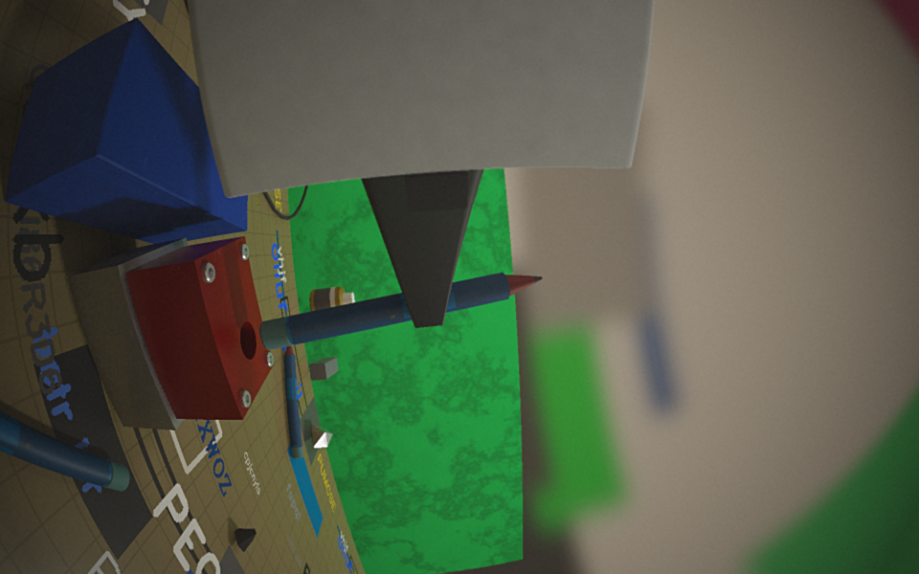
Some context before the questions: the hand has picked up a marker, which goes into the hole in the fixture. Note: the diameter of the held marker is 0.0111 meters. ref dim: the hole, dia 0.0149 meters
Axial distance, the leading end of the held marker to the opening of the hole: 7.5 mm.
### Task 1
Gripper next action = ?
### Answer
Swing the marker's tail end 6 deg toward the bottom of the picture and 5 deg nearer to the camera, pivoting on its leading end. Then slide it straight in.
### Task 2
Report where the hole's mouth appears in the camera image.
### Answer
[248, 340]
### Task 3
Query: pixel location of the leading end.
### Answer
[263, 336]
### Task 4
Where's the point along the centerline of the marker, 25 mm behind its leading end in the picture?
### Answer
[325, 323]
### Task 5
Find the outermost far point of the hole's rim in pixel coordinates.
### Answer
[256, 339]
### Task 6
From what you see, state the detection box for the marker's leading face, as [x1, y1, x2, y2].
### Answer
[259, 324, 268, 347]
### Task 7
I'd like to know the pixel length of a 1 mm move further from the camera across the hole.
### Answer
1.1
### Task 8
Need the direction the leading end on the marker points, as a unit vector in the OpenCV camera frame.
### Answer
[-0.96, 0.20, -0.22]
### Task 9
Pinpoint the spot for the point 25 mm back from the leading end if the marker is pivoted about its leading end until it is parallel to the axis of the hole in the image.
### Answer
[324, 330]
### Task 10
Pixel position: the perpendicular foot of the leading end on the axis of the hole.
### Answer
[265, 339]
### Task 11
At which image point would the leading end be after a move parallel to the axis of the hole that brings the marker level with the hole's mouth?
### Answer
[247, 337]
